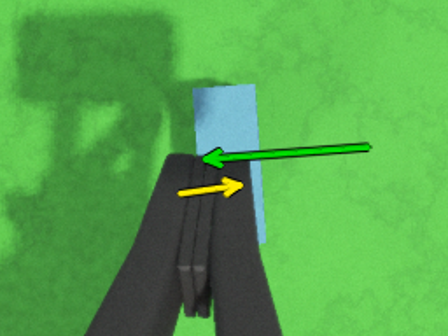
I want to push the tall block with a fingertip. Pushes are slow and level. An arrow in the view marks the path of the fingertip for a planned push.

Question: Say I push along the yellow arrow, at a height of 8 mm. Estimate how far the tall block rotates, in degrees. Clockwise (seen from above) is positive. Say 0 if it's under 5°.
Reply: -28

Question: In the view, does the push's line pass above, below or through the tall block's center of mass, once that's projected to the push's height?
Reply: Below it

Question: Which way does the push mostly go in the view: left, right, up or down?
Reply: right

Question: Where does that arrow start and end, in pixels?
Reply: From [180, 193] to [239, 185]
